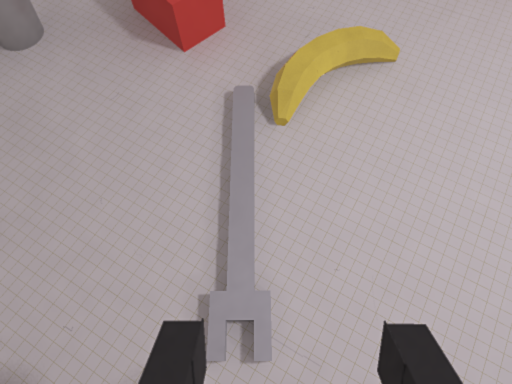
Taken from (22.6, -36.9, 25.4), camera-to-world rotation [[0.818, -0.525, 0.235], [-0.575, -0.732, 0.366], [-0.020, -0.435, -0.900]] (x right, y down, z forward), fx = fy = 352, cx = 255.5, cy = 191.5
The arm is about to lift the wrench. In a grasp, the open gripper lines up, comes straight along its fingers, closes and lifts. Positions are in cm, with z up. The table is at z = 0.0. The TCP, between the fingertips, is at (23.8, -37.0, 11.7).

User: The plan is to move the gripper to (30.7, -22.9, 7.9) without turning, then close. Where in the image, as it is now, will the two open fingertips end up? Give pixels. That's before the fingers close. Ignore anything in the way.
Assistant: (190, 85) and (286, 85)

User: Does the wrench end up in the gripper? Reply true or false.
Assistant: false
